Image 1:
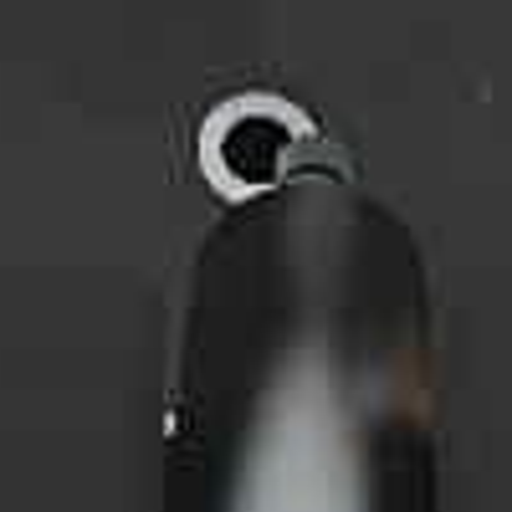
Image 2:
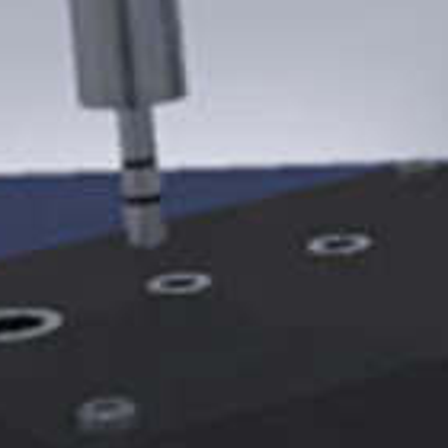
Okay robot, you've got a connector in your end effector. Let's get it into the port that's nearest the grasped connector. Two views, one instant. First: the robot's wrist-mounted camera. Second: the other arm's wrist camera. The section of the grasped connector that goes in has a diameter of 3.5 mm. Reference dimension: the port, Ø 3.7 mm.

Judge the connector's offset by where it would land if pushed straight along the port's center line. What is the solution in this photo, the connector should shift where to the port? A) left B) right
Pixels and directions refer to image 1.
A
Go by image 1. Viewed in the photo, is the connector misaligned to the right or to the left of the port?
Right
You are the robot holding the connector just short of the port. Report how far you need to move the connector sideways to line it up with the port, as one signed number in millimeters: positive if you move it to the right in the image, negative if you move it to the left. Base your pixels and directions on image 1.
-2.7 mm
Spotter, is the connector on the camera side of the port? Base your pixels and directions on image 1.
Yes
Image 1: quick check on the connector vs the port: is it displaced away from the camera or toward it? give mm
toward the camera, 1.2 mm
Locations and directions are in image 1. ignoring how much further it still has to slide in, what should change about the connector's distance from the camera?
make it farther
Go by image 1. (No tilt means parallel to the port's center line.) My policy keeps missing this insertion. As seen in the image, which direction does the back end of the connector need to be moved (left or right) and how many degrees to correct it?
Left, 1.9 degrees
